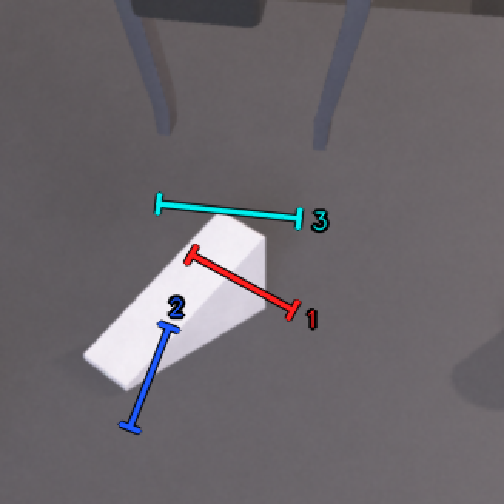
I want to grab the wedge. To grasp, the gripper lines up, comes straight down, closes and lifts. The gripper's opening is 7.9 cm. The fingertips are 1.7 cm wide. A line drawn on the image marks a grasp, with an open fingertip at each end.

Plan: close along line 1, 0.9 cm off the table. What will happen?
It's held firmly, and lifts cleanly.
